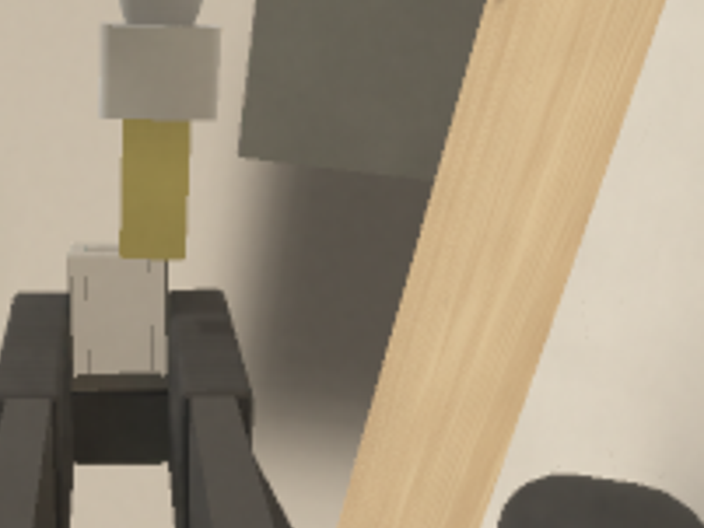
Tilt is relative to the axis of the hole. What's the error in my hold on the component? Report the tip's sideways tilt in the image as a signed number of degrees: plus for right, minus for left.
-2°
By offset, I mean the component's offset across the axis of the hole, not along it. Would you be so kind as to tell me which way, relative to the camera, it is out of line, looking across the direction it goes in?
Toward the camera
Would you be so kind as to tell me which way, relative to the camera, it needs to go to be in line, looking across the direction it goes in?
Away from the camera
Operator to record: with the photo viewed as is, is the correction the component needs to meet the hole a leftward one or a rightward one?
Leftward
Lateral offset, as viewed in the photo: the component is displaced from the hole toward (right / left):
Right
